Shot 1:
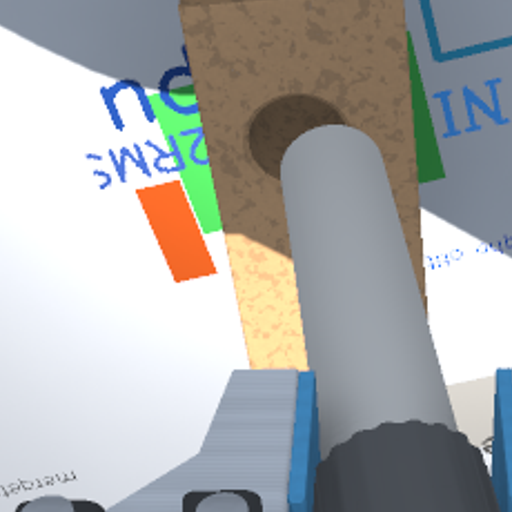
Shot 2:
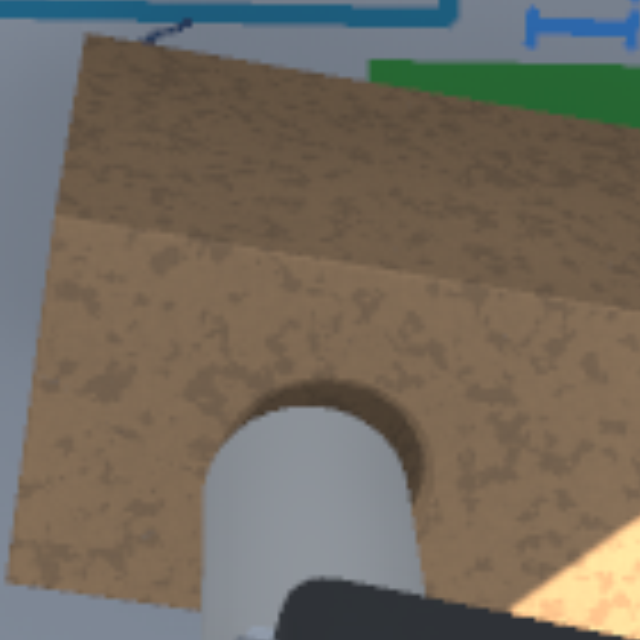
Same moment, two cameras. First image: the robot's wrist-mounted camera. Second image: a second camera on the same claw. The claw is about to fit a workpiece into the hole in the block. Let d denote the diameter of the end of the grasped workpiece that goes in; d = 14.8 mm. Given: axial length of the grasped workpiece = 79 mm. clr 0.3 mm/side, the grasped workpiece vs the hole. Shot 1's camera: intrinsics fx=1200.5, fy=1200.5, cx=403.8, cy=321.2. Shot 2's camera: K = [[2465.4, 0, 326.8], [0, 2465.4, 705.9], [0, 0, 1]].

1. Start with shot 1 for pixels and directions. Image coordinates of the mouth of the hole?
(298, 143)
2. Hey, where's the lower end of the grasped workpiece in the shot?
(331, 167)
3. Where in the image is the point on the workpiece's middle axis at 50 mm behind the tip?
(379, 393)
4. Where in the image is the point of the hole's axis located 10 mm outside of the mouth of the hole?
(298, 177)
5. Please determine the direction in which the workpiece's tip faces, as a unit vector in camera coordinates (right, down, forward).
[-0.15, -0.61, 0.78]
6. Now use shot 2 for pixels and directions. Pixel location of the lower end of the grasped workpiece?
(305, 495)
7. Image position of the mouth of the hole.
(325, 476)
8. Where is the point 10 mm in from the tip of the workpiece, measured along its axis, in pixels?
(310, 557)
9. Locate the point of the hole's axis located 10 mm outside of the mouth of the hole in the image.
(327, 542)
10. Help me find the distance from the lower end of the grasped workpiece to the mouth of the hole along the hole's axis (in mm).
12.6 mm
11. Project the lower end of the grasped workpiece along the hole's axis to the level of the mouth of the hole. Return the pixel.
(302, 413)
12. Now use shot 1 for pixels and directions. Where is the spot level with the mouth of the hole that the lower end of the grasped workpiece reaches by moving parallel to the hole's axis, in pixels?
(329, 125)
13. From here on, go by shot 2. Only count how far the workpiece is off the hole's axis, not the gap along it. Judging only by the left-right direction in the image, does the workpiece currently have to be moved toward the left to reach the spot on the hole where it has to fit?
No
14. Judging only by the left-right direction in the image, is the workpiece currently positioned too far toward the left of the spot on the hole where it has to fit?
Yes
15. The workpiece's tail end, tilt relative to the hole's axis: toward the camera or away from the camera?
toward
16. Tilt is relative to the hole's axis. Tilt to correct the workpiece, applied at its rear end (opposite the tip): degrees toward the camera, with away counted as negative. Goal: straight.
-5°
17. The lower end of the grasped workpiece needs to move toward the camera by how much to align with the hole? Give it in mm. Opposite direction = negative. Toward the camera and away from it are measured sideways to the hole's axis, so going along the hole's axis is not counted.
-5.6
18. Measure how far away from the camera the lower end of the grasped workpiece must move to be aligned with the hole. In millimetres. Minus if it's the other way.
5.6
